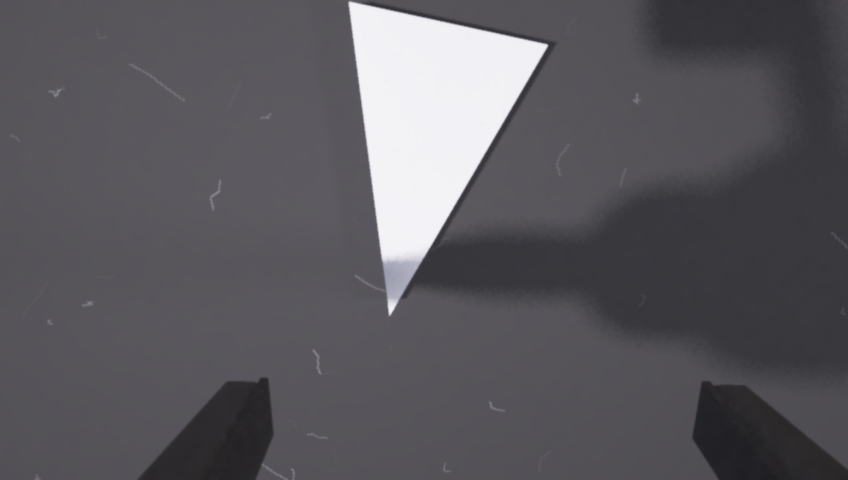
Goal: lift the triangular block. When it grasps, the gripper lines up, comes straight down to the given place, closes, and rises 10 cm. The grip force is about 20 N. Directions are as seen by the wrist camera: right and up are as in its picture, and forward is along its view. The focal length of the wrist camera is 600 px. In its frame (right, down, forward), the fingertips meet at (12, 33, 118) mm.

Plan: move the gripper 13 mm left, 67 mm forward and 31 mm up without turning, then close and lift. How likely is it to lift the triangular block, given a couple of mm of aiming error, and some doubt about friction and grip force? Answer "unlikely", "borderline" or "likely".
likely

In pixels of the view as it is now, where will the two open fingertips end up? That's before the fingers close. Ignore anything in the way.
(284, 245) and (553, 246)
